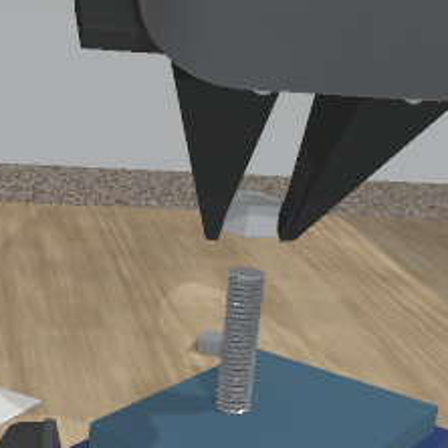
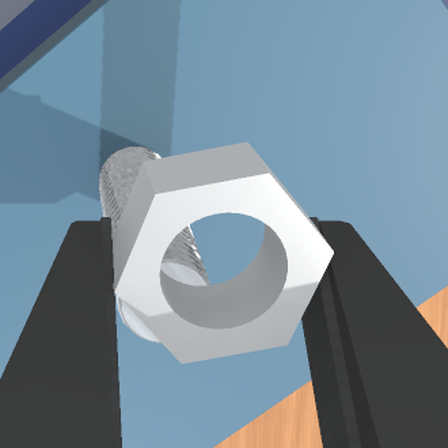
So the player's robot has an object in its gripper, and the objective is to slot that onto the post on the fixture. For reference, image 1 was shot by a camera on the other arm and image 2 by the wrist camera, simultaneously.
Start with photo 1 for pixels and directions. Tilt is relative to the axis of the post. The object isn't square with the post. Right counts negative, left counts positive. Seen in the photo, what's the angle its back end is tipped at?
-2°
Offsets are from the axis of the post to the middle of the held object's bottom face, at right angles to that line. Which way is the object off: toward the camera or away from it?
Away from the camera, 11.3 mm.
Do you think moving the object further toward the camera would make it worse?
No
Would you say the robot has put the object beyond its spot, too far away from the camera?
Yes
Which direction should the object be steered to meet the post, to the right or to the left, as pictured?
It should be steered to the right.
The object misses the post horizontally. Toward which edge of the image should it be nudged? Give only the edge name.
right
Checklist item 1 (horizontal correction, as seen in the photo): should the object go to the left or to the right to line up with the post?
Right
